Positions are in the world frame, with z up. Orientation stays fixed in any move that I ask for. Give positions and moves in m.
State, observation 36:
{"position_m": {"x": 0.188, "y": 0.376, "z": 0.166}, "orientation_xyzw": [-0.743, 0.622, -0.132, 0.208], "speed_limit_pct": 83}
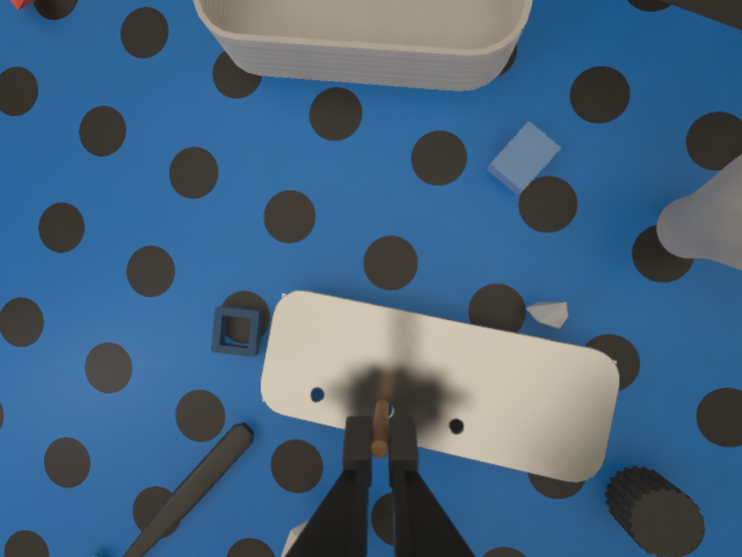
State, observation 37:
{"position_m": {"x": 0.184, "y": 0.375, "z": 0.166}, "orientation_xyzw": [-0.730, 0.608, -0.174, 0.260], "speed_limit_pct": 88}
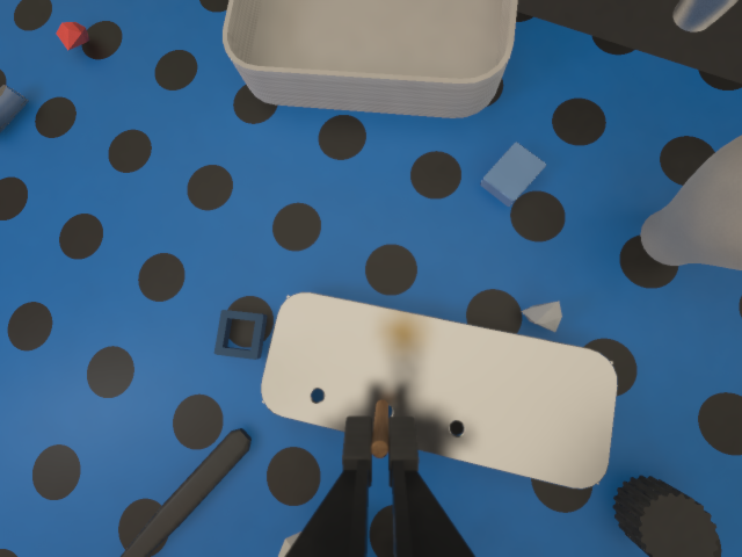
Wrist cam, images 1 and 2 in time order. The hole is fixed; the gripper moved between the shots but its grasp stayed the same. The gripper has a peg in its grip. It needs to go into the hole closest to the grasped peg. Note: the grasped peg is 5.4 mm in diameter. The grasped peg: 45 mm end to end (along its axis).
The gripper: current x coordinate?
0.184 m
